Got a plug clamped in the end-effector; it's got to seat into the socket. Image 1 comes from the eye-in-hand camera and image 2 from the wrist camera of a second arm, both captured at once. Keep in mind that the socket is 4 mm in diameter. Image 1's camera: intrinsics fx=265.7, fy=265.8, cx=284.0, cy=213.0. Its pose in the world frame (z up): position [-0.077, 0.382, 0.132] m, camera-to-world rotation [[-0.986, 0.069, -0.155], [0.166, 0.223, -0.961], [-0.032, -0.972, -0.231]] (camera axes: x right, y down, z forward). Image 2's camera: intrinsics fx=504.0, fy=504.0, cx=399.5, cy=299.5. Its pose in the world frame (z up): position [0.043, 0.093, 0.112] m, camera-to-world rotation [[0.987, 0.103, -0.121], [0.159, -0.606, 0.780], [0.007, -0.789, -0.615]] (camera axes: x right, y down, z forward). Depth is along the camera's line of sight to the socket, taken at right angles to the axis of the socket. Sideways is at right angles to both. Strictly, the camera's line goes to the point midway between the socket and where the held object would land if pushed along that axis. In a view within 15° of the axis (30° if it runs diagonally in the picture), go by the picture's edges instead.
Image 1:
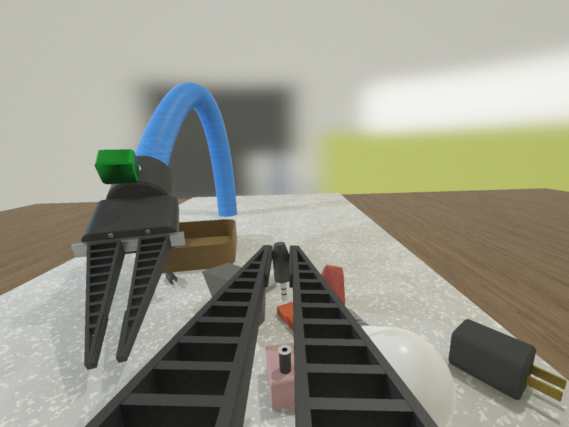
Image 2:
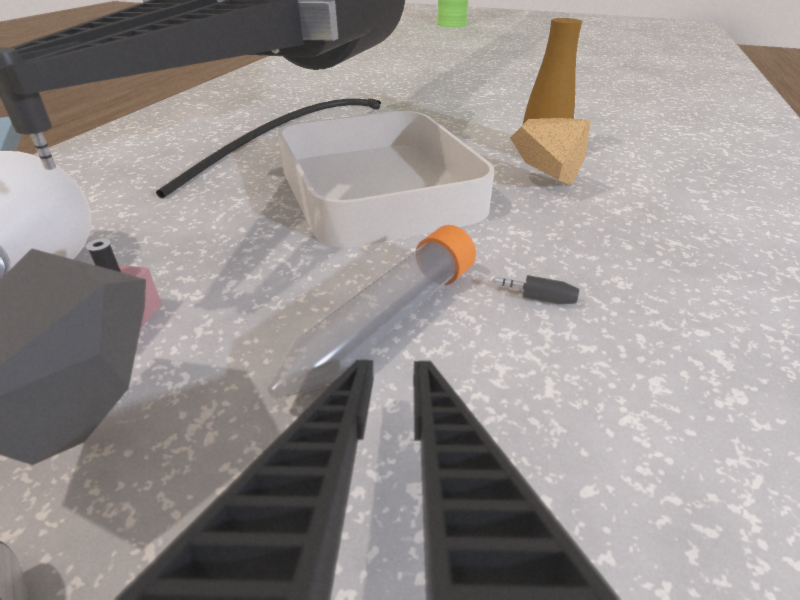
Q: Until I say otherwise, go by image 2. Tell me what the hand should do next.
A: Tilt the plug's rear end 3.1° away from the camera, pivoting on its lower end. Shift the plug 4 mm right and 2 mm away from the camera. Then guide it straight in.
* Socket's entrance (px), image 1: x=284, y=349
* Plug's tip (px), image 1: x=284, y=300
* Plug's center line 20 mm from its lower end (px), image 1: x=281, y=270
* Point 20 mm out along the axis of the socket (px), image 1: x=283, y=322
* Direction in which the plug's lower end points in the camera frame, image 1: [0.09, 0.97, 0.21]
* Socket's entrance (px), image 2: x=98, y=244
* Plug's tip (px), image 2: x=50, y=168
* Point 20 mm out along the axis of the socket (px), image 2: x=78, y=196
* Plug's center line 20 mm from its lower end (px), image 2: x=26, y=109
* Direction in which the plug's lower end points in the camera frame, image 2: [-0.05, 0.77, 0.64]
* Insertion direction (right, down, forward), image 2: [-0.01, 0.79, 0.61]
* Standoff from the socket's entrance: 32 mm
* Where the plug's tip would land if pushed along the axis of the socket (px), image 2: x=86, y=249
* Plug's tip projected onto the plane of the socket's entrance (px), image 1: x=286, y=344

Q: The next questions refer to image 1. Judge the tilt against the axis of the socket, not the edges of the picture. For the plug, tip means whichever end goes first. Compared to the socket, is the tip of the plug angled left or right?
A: Right.

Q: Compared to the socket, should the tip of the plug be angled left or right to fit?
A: Left.
